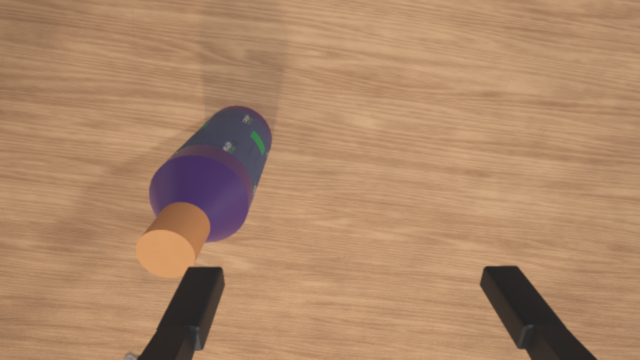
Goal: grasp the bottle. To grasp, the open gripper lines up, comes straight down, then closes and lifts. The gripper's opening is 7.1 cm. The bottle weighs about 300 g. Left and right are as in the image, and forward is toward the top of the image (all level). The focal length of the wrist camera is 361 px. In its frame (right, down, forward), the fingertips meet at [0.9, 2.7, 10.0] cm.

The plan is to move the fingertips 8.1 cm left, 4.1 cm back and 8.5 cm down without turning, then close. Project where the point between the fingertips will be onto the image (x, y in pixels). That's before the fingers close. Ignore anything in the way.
[185, 234]

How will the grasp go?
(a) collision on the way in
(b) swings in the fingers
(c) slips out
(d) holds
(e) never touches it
d
